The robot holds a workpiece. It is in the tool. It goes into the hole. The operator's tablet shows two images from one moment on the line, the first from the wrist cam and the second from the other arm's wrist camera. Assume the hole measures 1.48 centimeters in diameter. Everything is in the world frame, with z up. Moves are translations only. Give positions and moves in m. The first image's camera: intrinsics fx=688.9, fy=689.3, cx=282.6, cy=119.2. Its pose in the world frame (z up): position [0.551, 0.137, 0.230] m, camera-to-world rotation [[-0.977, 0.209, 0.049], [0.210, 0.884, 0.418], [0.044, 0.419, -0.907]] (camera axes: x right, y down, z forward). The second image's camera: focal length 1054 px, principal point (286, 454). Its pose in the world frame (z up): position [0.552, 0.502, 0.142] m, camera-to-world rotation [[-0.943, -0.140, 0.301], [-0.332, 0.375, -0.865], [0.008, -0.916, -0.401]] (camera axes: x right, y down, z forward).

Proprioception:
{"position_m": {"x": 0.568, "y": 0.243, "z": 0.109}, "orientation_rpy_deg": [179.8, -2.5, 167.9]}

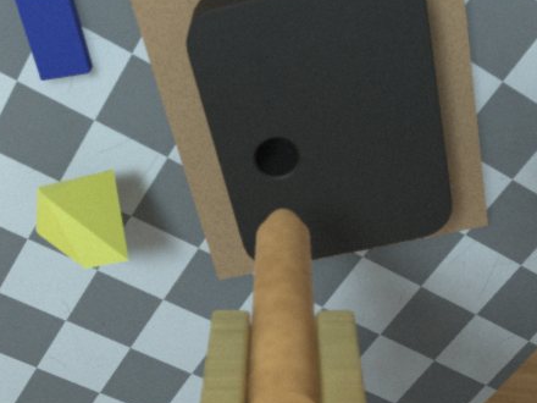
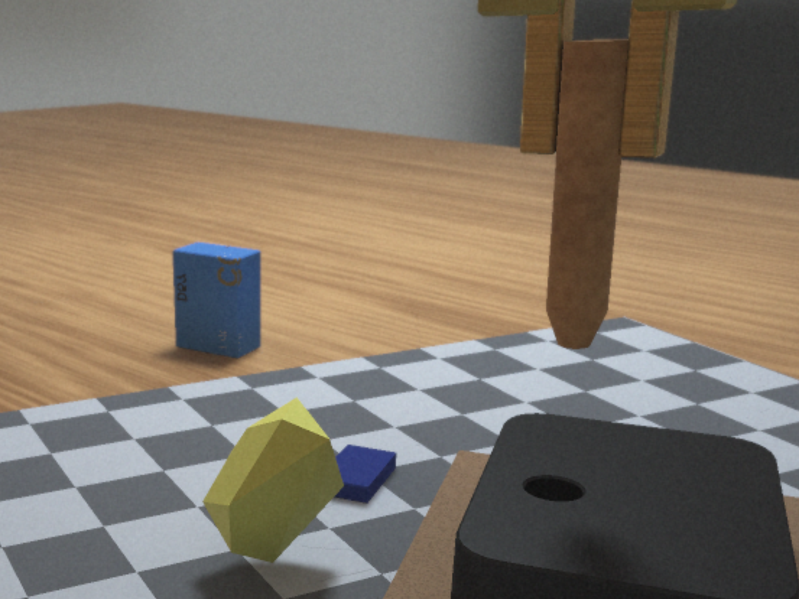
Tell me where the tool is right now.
{"x": 0.568, "y": 0.243, "z": 0.109}

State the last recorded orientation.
[179.8, -2.5, 167.9]
